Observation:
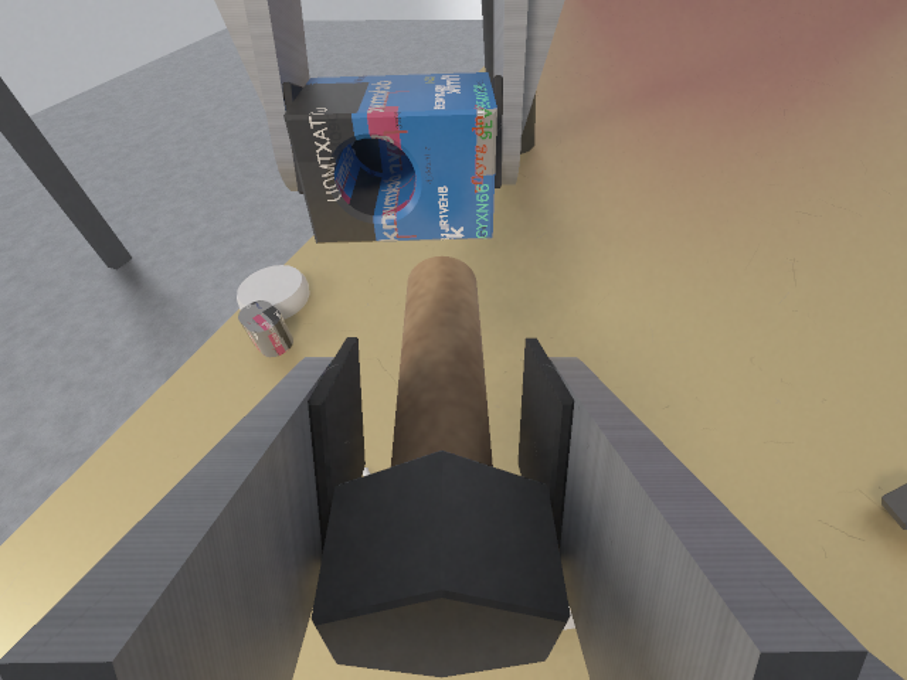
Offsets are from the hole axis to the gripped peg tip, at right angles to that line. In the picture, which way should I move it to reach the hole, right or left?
left

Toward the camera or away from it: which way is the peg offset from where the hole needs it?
Away

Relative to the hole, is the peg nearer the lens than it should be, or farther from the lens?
Farther

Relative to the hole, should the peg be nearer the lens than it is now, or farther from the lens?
Nearer
